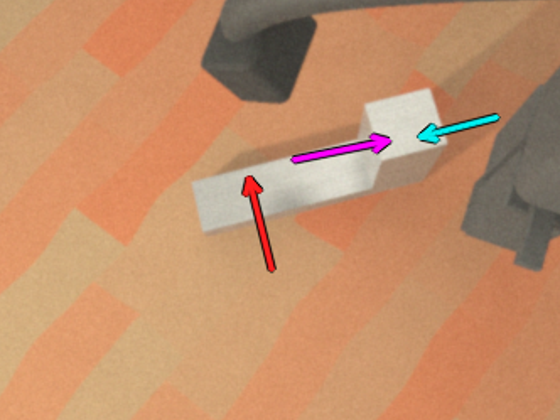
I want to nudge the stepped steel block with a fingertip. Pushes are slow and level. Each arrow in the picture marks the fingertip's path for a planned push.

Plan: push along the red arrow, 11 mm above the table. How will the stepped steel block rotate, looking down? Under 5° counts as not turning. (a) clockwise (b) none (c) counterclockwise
a
